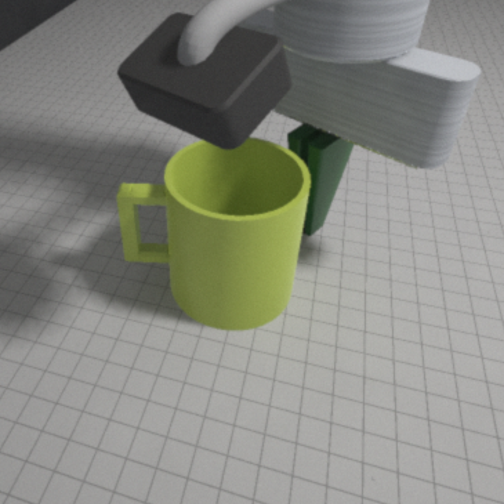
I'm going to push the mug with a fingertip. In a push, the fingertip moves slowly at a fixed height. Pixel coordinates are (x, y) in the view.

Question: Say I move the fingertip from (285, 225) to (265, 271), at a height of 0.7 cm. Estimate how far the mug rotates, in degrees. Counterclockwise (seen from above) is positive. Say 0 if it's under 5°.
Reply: -25
